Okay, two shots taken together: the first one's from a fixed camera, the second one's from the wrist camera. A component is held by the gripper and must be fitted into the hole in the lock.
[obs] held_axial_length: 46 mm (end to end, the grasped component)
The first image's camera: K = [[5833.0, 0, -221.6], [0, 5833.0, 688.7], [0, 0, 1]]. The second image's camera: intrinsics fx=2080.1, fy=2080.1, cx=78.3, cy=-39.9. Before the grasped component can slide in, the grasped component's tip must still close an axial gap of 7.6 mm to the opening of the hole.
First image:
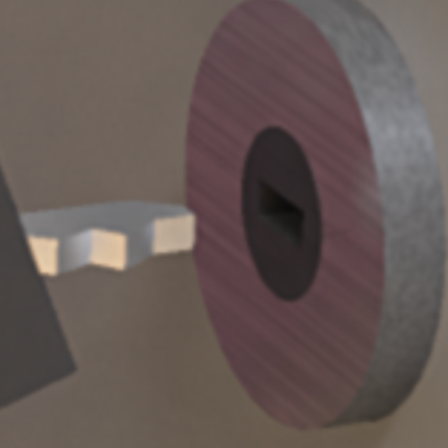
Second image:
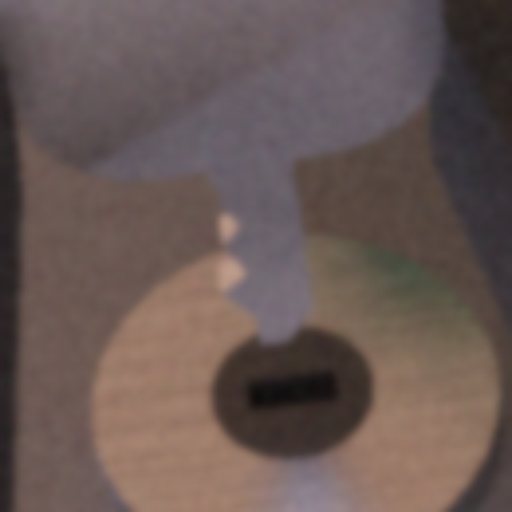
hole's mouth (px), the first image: (281,214)
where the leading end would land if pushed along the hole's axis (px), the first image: (285,214)

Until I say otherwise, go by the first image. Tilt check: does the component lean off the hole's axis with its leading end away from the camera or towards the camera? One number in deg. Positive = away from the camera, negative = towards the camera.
-1
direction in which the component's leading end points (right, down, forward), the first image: [0.93, -0.14, 0.35]
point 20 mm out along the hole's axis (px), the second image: (259,210)
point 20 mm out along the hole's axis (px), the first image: (20,247)

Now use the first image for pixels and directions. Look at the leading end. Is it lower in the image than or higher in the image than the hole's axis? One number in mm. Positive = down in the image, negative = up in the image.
+0.1
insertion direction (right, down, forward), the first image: [0.92, -0.14, 0.36]
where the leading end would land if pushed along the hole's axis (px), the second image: (284,393)
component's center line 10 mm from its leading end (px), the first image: (55,244)
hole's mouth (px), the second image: (292,390)
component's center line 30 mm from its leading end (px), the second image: (220,24)
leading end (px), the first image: (187,227)
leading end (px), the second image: (272,329)
